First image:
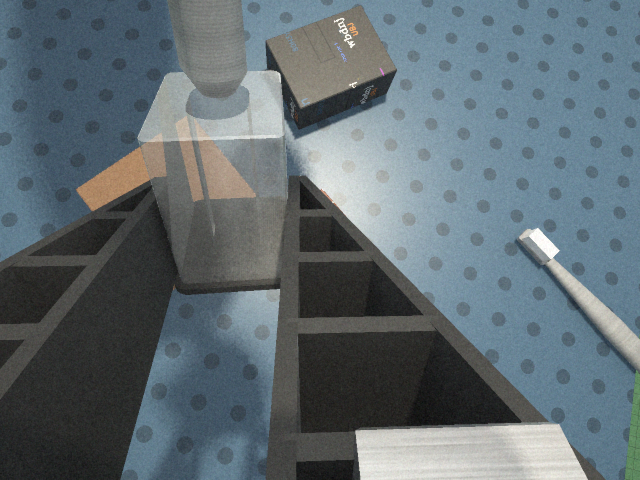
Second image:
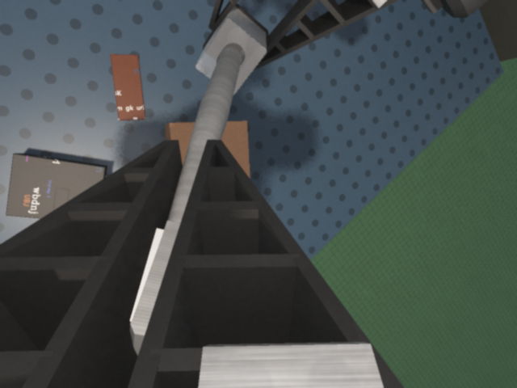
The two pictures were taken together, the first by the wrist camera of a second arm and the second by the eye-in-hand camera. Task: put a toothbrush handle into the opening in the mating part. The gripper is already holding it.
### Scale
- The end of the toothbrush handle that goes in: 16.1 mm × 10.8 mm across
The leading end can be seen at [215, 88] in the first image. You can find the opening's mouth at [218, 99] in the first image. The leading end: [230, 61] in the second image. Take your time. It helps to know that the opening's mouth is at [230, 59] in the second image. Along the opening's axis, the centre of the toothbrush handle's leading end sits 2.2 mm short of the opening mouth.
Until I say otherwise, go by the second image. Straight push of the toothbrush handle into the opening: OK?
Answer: No. Roll the toothbrush handle 23° clockwise, as seen from its tail end. Then guide it straight in.
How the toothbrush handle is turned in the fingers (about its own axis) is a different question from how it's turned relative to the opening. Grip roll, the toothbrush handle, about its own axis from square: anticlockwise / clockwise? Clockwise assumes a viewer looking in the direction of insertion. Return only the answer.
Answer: clockwise
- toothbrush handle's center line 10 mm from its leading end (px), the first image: [208, 32]
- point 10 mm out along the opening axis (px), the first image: [210, 46]
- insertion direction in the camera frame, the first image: [-0.02, 0.74, 0.67]
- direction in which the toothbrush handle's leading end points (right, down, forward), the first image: [-0.02, 0.76, 0.65]
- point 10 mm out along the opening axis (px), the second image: [228, 65]
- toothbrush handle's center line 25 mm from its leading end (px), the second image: [224, 79]
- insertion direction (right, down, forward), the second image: [0.01, -0.62, 0.79]
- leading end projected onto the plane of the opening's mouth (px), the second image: [230, 59]
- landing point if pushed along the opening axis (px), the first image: [217, 99]
